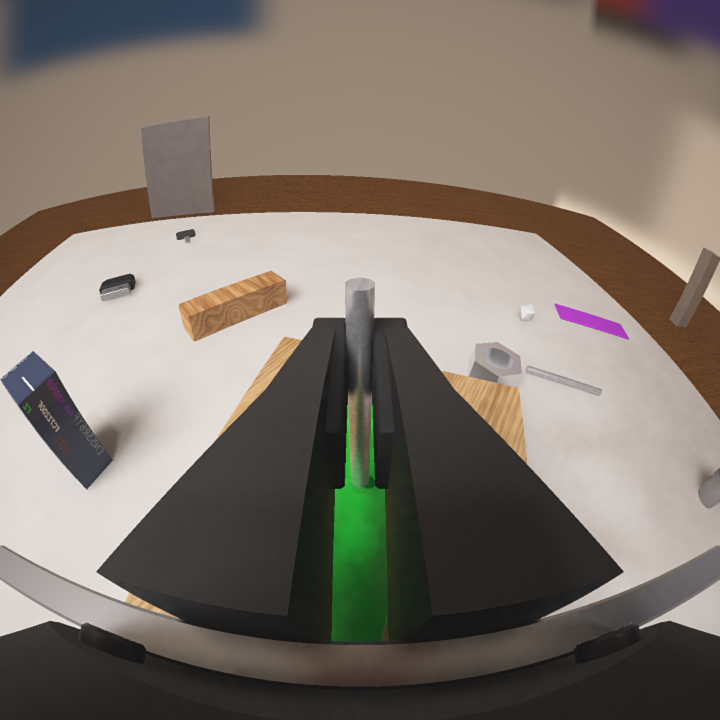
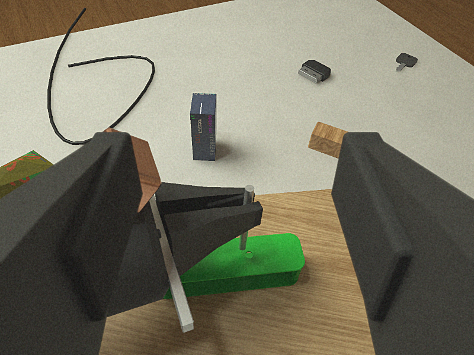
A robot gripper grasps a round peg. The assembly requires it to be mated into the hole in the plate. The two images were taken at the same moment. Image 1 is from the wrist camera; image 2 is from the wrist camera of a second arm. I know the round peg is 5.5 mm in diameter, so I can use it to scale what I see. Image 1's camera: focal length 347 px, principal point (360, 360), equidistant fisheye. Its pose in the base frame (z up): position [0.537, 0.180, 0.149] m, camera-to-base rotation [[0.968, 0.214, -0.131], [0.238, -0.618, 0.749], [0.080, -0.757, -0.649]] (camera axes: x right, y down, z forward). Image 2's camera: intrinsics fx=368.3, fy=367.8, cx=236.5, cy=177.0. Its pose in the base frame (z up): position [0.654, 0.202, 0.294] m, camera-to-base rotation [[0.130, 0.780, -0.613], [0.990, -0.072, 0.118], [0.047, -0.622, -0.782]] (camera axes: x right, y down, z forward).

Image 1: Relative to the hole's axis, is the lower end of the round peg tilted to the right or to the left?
right
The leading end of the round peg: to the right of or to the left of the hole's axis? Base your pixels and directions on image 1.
left
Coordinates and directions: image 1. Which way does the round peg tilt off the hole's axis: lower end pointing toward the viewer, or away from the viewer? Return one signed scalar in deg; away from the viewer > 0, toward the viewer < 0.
-2
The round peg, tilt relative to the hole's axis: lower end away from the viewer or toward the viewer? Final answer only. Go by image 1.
toward
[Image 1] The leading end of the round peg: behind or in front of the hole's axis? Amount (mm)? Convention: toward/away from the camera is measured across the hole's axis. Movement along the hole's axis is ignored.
in front, 5 mm
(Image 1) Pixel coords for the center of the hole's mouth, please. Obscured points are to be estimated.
(368, 481)
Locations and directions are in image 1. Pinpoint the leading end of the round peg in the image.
(360, 480)
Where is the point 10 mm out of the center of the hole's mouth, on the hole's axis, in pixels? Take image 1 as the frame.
(371, 465)
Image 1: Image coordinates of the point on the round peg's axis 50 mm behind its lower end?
(360, 345)
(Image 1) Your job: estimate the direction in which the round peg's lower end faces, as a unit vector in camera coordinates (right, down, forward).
[0.00, 0.79, 0.62]
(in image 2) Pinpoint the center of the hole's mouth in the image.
(249, 254)
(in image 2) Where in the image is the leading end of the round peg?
(242, 247)
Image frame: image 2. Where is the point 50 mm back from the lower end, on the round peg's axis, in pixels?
(247, 202)
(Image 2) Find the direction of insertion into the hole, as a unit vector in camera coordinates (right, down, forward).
[-0.05, 0.62, 0.78]
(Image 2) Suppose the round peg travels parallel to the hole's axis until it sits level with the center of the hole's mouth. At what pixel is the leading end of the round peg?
(241, 252)
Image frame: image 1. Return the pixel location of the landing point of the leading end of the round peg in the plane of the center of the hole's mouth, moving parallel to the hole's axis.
(357, 493)
